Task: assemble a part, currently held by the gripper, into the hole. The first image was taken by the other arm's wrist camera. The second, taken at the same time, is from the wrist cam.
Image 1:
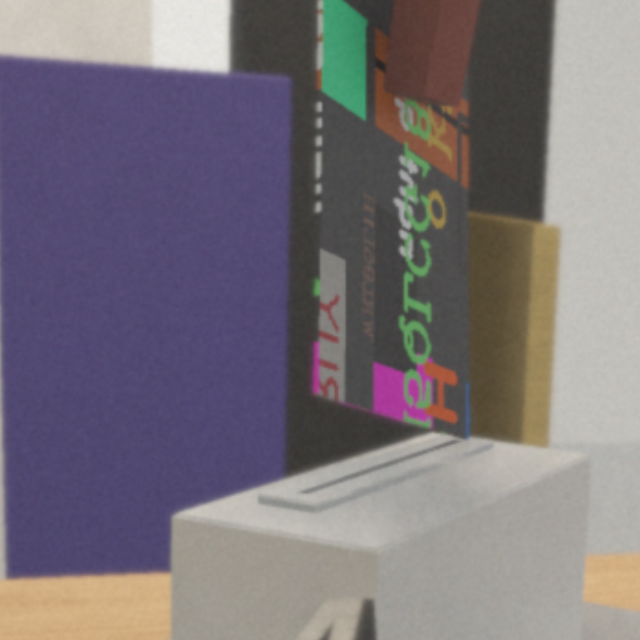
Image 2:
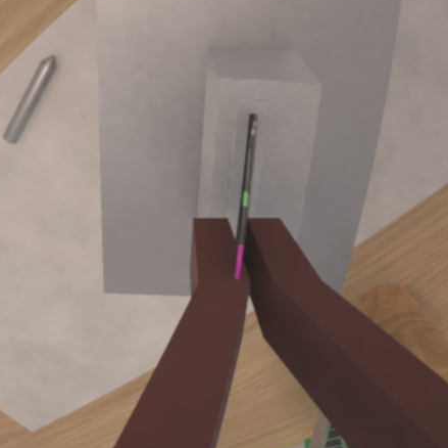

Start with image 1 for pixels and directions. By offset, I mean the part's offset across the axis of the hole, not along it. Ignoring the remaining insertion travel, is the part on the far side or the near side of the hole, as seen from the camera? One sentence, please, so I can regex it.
It is on the far side.
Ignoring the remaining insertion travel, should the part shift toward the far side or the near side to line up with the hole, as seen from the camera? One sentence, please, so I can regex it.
It should shift toward the near side.
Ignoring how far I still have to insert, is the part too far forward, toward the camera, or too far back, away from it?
It's too far back.
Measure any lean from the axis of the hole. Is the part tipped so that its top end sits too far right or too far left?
left
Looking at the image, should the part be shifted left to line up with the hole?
Yes
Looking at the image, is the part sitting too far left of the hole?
No
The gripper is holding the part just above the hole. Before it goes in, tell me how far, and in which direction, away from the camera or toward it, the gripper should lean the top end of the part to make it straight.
20 degrees, toward the camera
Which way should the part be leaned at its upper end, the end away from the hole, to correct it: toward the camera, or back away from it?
Toward the camera
